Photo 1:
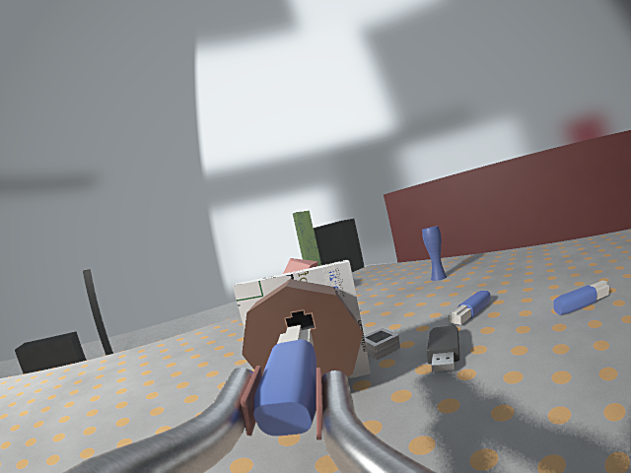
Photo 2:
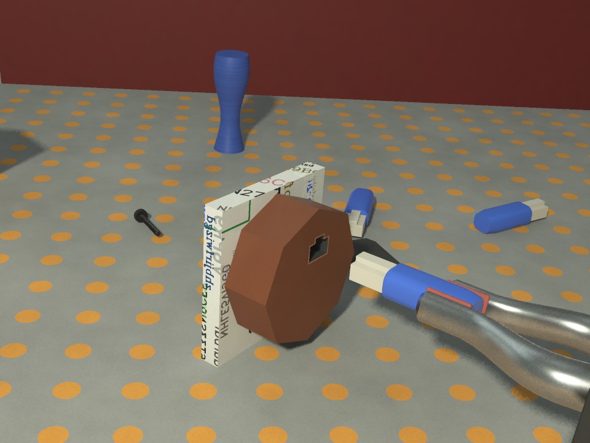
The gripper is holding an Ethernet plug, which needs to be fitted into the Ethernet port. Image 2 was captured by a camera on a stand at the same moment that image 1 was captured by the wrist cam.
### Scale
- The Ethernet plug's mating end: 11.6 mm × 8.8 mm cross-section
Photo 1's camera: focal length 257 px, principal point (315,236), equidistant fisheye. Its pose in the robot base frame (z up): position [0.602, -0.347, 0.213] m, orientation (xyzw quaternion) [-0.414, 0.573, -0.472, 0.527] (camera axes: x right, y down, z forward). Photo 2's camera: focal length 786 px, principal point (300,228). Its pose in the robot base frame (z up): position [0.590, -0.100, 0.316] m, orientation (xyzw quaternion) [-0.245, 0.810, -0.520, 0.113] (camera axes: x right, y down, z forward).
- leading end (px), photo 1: (297,338)
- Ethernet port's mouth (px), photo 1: (300,323)
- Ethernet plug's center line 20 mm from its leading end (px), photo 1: (292,362)
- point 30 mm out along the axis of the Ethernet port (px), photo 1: (295,351)
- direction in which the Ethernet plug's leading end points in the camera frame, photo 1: [0.00, 0.00, 1.00]
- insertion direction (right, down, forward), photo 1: [0.00, 0.00, 1.00]
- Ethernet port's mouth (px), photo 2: (318,249)
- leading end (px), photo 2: (357,266)
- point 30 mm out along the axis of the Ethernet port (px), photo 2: (383,276)
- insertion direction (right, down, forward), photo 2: [-0.80, -0.31, 0.52]
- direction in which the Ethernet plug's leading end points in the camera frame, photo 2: [-0.80, -0.31, 0.52]
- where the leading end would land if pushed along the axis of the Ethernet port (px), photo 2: (318,250)
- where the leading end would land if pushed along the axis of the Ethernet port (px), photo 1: (299,323)
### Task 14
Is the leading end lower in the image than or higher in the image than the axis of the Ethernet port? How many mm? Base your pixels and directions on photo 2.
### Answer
0.1 mm lower
